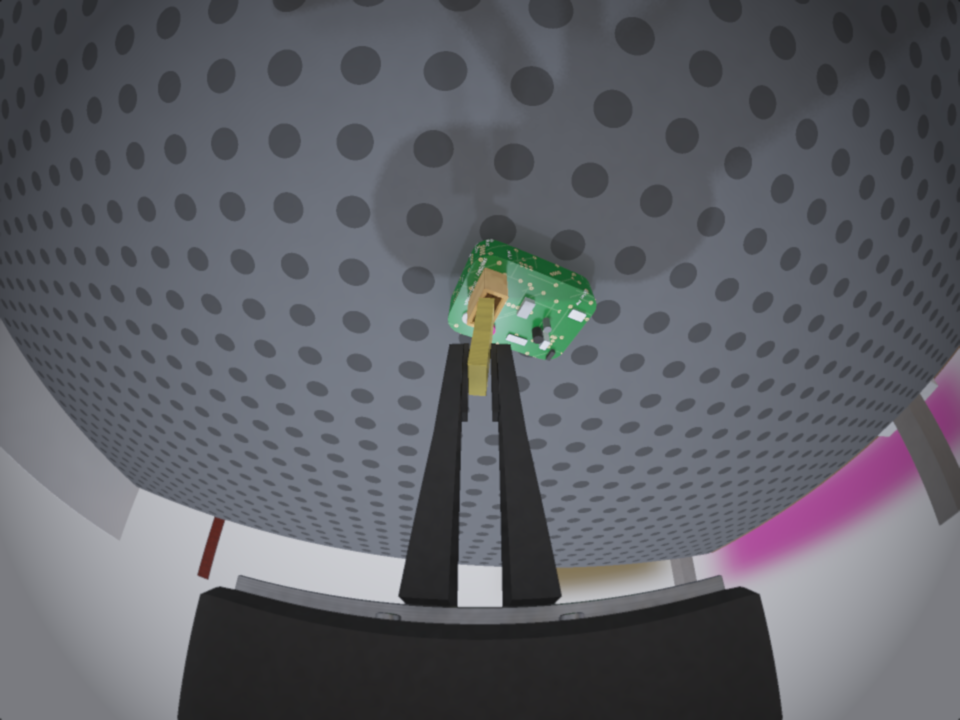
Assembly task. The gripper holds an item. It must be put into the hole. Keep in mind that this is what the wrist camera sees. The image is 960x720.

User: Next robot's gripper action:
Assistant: Swing the item's tail end 4° right, pivoting on its tip. Roll it 22° clockwise, as seen from its tail end. Move the item 1.0 mm toward the camera. Then push it straight in.
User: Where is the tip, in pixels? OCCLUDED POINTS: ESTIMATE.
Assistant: [486, 313]
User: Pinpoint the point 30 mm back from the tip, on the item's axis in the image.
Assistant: [479, 362]
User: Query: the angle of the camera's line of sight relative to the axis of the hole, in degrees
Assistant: 38°
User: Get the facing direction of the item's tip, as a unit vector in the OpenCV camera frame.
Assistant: [0.10, -0.71, 0.70]
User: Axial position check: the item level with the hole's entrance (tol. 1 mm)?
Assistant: yes
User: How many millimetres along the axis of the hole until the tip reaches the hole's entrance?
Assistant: 0.4 mm
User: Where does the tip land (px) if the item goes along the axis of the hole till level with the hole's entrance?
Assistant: [486, 312]
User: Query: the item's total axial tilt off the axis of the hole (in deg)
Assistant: 4°
